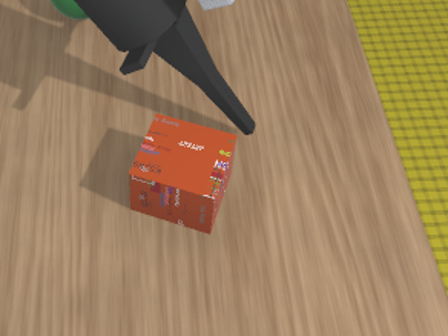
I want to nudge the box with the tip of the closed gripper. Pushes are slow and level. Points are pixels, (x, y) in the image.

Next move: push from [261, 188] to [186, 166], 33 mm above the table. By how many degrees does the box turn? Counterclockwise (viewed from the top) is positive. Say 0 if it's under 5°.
0
